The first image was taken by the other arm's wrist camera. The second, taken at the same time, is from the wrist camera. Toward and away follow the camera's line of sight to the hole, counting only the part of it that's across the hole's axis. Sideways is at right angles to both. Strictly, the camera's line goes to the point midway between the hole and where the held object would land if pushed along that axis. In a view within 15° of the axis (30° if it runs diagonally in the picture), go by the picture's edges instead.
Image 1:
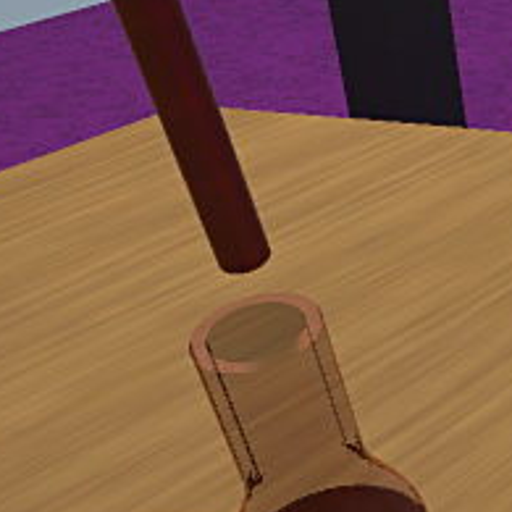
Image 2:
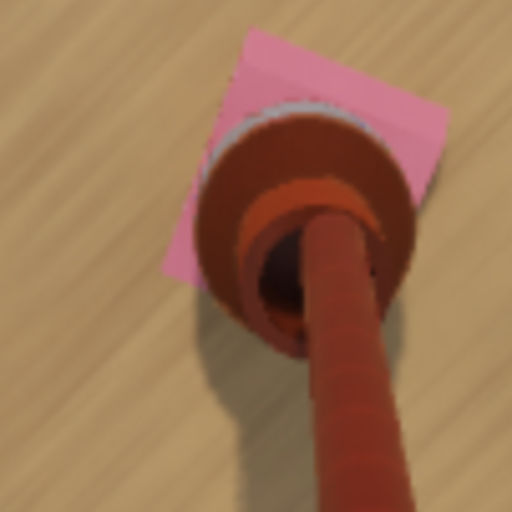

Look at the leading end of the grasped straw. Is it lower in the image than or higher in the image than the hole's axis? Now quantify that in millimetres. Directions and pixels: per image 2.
7.8 mm higher
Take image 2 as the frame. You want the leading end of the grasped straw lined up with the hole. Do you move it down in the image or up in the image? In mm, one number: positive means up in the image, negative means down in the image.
-7.8
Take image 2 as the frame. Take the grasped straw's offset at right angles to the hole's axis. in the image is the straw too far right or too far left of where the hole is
too far right
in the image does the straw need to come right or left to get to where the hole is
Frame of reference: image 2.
left
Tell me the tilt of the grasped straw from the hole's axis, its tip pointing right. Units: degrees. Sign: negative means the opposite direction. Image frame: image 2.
1
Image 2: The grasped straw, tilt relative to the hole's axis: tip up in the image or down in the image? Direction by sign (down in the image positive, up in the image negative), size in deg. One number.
-5
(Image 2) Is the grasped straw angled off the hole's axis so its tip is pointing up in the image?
yes
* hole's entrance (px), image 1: x=255, y=331
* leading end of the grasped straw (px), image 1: x=244, y=257
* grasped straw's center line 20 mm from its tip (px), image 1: x=206, y=157
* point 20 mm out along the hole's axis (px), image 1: x=219, y=232
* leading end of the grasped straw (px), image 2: x=332, y=244
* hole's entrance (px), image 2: x=316, y=284
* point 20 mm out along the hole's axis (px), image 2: x=322, y=309
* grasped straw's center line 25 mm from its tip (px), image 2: x=337, y=288
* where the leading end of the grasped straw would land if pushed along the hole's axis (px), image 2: x=328, y=233
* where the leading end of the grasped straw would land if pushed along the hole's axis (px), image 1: x=261, y=305
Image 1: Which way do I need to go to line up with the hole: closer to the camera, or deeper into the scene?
Closer to the camera.
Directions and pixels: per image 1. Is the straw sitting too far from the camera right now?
Yes
